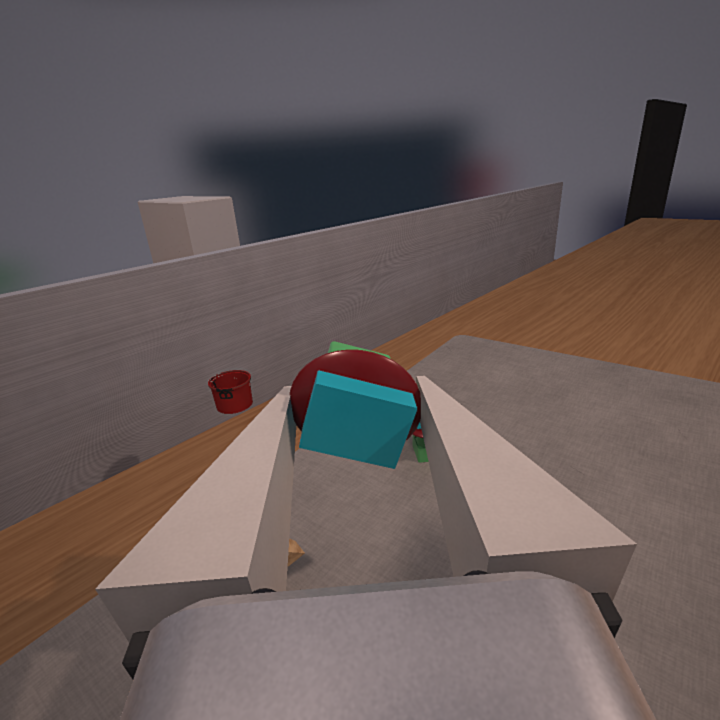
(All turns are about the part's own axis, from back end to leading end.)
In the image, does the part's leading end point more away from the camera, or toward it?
Away
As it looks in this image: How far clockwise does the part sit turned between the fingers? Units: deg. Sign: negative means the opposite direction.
19.4
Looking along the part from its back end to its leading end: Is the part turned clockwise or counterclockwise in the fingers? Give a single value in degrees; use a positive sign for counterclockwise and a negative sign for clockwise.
-19.4
